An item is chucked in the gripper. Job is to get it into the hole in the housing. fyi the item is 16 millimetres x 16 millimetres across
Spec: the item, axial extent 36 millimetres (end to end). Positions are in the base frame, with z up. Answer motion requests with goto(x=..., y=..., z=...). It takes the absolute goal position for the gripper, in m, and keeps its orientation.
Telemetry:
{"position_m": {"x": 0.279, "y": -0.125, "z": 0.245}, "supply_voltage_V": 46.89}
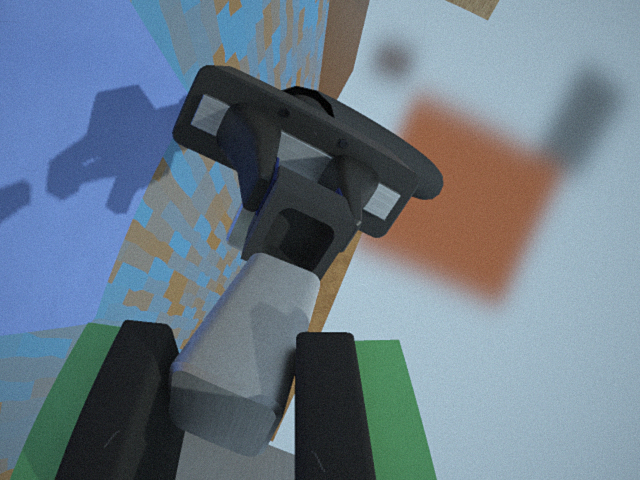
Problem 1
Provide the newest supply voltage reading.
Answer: 46.89 V
